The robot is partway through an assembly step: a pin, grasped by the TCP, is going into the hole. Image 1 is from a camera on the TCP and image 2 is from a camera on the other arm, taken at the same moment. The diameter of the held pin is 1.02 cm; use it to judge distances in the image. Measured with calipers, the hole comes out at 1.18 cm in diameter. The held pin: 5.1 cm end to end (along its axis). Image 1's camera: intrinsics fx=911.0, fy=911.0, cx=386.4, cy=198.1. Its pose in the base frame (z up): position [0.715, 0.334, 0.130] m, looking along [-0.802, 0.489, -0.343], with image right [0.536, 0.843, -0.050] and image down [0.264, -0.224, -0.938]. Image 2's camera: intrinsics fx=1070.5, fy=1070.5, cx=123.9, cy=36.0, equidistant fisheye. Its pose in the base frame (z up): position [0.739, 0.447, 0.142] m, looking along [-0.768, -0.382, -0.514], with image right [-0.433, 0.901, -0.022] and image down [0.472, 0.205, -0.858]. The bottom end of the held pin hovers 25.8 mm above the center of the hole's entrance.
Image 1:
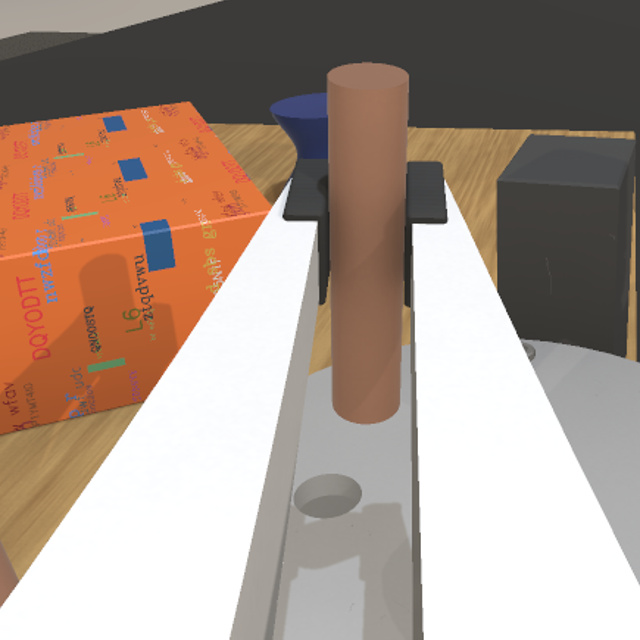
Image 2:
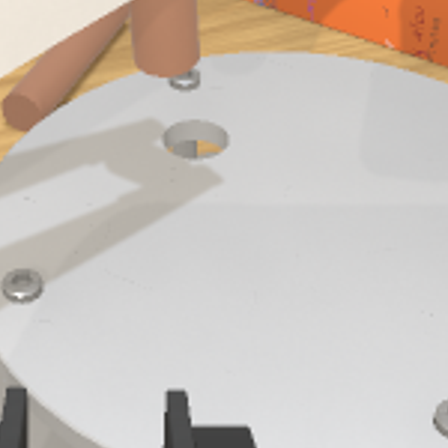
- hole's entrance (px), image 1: (327, 495)
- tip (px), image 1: (366, 401)
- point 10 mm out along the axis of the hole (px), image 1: (323, 446)
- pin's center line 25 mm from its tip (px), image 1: (367, 257)
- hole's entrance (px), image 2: (195, 139)
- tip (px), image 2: (166, 55)
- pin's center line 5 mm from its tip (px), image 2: (164, 29)
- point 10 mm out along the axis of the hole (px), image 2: (196, 92)
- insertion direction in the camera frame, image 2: [0.02, 0.86, 0.51]
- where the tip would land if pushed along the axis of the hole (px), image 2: (166, 187)
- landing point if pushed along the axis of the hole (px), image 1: (375, 540)
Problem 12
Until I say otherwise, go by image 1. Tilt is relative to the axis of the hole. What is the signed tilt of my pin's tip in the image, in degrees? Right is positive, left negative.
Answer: -3°
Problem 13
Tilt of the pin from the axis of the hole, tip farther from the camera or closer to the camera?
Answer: farther
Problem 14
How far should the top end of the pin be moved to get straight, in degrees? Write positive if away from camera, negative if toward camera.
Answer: +7°
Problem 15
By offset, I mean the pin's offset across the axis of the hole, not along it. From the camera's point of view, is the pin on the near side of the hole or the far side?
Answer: The near side.
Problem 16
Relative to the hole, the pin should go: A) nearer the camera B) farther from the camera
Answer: B
